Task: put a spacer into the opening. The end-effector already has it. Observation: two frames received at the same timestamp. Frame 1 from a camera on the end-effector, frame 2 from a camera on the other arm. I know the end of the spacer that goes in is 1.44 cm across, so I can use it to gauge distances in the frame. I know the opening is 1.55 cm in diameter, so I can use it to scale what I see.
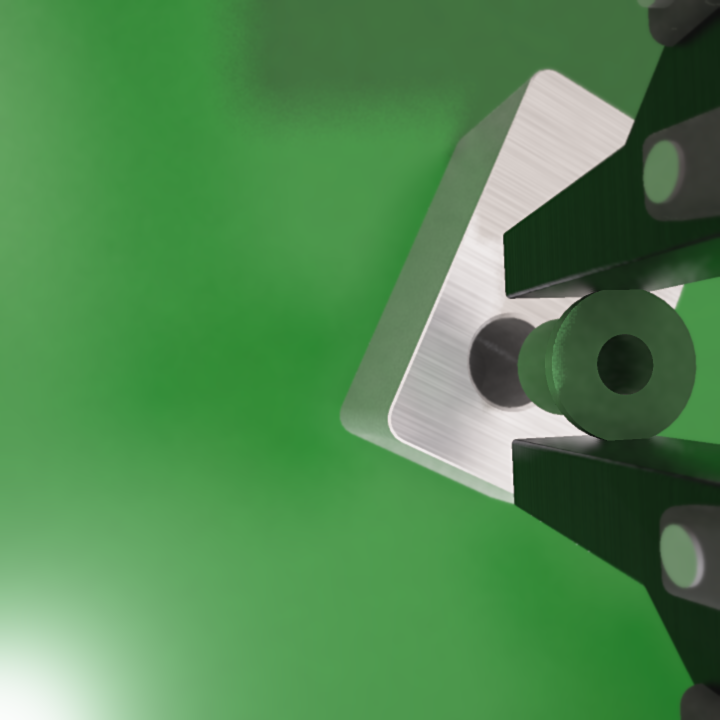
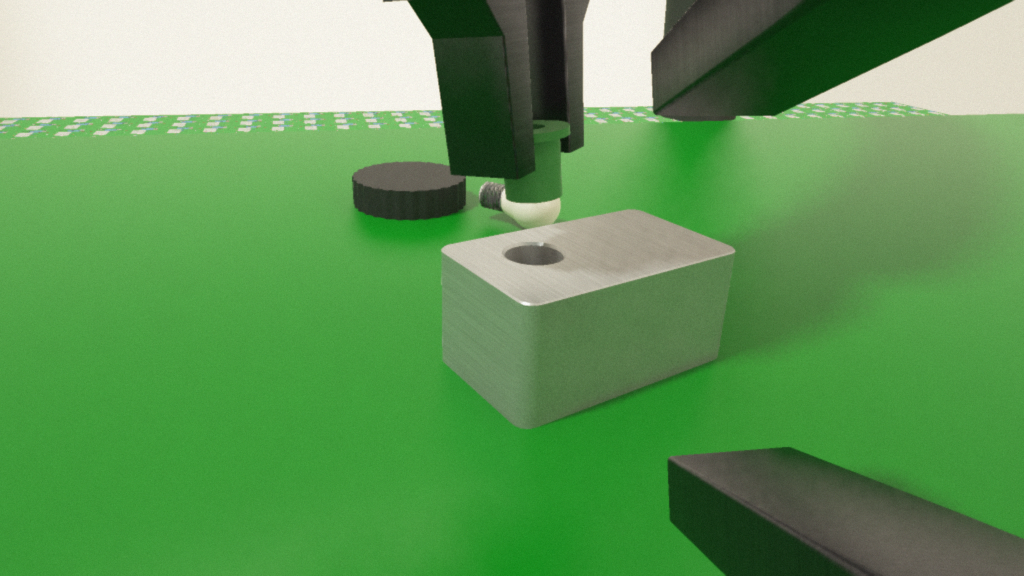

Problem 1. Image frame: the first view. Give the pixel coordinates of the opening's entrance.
[513, 362]
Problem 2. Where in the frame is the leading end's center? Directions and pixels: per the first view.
[563, 366]
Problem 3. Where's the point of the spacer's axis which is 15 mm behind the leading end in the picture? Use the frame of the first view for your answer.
[616, 364]
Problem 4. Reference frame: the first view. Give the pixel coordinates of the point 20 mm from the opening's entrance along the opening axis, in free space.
[579, 355]
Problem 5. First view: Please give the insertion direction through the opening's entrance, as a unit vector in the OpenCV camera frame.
[-0.26, 0.05, 0.96]
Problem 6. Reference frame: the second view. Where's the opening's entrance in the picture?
[534, 253]
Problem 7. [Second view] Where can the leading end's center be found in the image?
[533, 195]
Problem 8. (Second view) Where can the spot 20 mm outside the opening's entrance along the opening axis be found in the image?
[537, 178]
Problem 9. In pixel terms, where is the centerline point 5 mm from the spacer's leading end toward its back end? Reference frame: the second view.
[532, 176]
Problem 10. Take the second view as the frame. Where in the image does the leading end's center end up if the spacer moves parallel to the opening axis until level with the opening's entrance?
[531, 254]
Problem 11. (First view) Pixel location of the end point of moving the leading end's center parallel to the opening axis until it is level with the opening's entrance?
[512, 371]
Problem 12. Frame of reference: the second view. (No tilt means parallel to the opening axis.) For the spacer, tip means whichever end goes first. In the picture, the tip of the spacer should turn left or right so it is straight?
left
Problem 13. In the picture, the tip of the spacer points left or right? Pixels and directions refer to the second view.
right
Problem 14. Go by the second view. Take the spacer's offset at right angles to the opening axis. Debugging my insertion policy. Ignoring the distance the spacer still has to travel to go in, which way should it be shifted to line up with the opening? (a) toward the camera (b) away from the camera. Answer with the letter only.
b
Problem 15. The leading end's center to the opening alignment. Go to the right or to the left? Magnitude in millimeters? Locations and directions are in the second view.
Right, 0.8 mm
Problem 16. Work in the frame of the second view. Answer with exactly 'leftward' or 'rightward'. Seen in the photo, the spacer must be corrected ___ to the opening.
rightward
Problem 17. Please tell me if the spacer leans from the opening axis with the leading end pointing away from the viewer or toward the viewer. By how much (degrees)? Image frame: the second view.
Toward, 1°
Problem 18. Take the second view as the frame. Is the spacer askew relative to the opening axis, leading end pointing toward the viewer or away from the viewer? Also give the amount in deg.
Toward, 1°
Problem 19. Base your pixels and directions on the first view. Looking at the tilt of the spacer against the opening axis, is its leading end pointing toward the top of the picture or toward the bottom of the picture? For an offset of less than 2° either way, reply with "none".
none
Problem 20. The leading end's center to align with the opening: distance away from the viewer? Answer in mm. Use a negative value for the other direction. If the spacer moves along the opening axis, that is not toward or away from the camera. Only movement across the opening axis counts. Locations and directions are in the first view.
0.2
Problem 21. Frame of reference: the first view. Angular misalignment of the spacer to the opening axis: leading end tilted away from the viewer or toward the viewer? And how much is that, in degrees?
Away, 6°
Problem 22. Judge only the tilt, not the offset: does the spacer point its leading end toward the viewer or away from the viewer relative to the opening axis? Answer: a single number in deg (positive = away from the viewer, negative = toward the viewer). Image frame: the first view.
6
